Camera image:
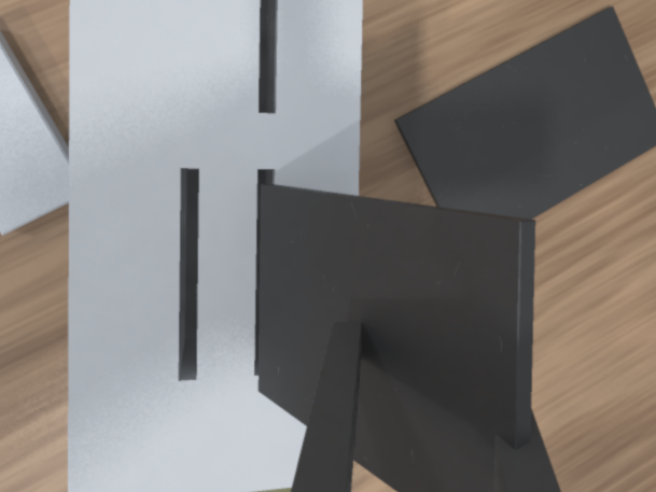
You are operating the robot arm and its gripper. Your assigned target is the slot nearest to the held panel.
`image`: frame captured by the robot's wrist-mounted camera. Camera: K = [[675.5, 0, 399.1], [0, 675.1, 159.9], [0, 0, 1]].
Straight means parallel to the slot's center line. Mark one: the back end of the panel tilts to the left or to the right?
right
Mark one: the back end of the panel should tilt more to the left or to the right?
left
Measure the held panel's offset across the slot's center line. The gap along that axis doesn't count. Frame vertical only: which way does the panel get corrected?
Toward the top
